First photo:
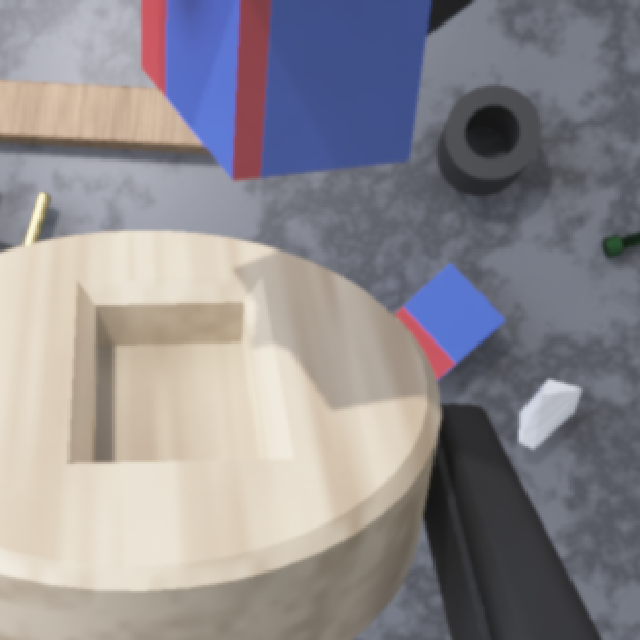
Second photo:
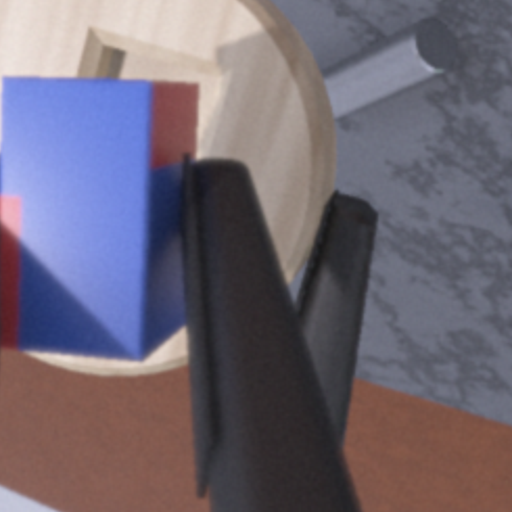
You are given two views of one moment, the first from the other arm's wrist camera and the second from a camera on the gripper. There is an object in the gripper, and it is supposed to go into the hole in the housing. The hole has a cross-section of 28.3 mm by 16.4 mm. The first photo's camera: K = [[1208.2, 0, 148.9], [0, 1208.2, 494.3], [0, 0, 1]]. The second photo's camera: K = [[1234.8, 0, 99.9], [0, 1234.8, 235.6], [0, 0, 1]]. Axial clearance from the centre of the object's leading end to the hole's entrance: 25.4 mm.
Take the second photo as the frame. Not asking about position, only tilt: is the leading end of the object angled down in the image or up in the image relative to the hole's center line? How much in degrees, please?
2° down
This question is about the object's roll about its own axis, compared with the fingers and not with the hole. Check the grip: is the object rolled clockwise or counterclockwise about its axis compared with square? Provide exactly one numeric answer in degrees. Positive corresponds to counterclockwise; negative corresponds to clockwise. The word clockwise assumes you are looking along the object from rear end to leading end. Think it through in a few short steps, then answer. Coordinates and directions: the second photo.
Across its leading end, its midline runs from (126, 316) to (134, 80)
Square in the fingers, that would run from (130, 316) to (131, 80)
So it's rolled about 2° clockwise
So: -2
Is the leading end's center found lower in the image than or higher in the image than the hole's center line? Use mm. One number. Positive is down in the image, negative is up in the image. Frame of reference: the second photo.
4.3
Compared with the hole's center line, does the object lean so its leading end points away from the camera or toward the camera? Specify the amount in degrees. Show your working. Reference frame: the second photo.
If it were straight, the object would be seen about 17° from end-on
It's seen about 15° from end-on
Its rear end leans 17 - 15 = 2° toward the camera, so its leading end points away from the camera
So: 2° away
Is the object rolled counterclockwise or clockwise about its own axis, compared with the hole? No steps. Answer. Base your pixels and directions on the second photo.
counterclockwise
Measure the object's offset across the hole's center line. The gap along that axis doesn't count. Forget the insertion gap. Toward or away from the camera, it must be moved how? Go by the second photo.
Away from the camera
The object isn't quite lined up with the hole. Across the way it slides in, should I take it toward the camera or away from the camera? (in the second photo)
away
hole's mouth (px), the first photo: (174, 360)
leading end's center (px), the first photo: (264, 113)
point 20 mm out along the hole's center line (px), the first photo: (174, 174)
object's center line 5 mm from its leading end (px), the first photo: (267, 55)
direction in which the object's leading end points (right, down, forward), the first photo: [0.00, 0.79, 0.61]
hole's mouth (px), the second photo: (128, 163)
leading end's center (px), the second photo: (130, 199)
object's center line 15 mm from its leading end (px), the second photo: (94, 211)
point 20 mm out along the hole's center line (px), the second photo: (82, 178)
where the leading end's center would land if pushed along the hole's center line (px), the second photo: (183, 177)
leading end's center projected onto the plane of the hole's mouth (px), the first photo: (251, 356)
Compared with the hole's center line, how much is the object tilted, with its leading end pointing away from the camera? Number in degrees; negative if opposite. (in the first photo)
-3
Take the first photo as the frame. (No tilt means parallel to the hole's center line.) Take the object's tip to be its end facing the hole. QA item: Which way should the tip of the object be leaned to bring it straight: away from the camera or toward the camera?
The tip should be leaned 3° away from the camera.
